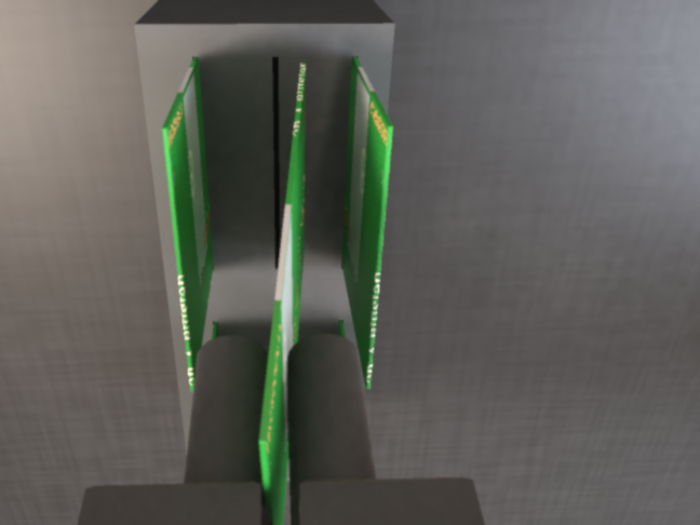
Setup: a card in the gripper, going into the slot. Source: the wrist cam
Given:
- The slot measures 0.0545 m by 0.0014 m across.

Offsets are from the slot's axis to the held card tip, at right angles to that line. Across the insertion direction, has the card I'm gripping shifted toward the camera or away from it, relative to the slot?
It has shifted toward the camera.

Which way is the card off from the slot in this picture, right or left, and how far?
Right, 6.2 mm

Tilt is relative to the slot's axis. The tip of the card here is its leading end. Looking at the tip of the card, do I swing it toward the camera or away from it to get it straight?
Away

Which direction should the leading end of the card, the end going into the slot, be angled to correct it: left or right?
left

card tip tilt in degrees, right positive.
6
